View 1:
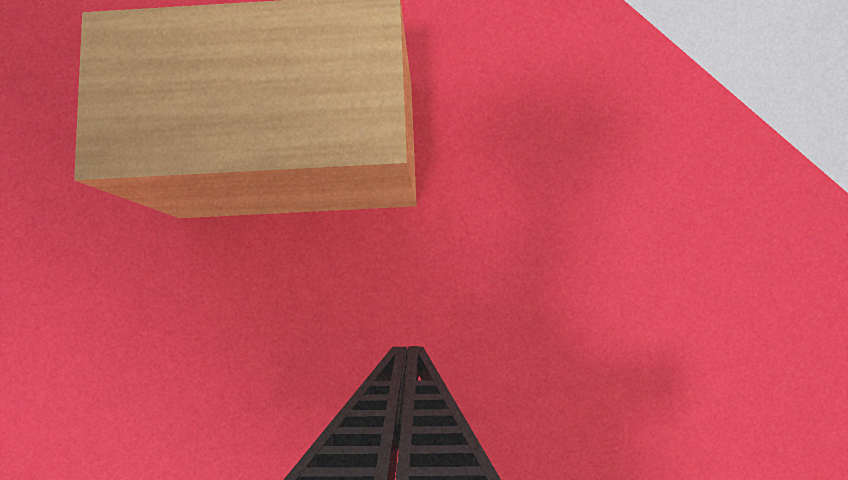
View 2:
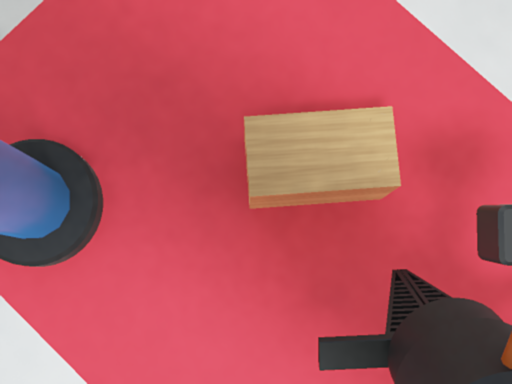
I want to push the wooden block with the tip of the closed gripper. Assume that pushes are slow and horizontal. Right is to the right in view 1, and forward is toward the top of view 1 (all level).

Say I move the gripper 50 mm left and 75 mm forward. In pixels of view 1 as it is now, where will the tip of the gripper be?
(255, 120)

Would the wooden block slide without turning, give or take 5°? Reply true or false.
true

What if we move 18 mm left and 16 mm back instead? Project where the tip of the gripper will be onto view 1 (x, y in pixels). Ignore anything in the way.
(348, 413)

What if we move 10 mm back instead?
(407, 392)
